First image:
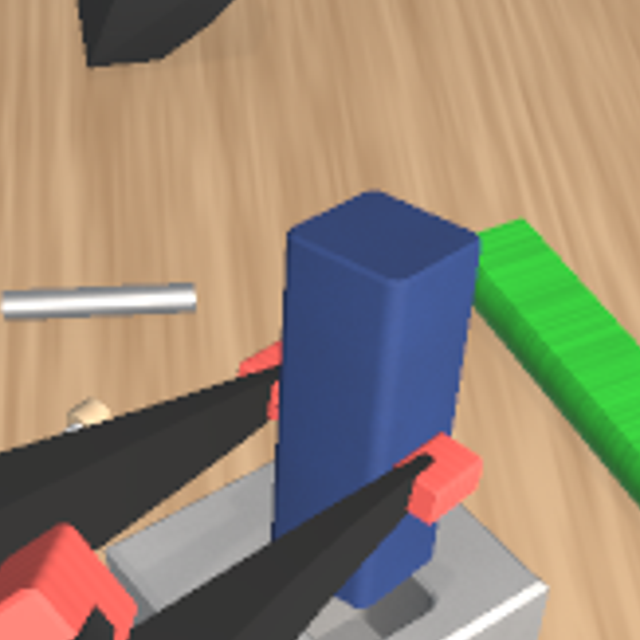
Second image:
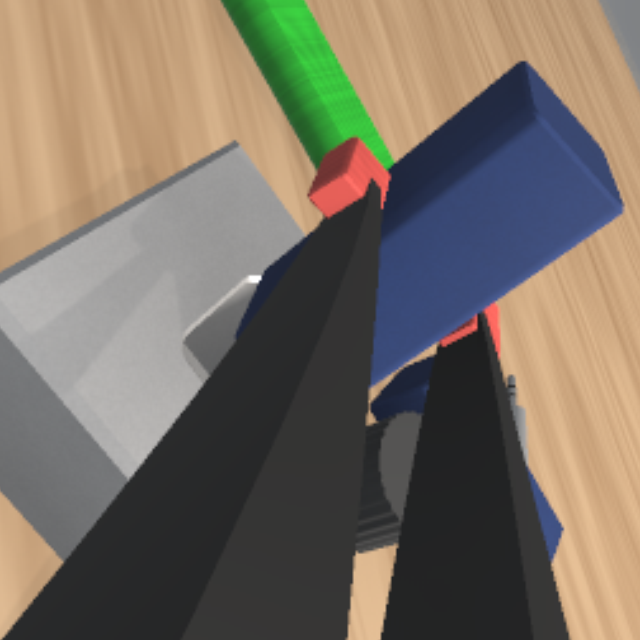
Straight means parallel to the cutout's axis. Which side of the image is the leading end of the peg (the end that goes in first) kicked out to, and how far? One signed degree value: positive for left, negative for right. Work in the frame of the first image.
3°
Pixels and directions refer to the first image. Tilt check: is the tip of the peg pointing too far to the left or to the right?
left
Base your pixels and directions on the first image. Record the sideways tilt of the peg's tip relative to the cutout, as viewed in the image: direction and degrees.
Left, 3°
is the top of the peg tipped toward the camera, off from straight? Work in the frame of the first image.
no
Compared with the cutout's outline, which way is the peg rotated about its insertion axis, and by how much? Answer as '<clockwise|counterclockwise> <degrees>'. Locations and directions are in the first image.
counterclockwise 14
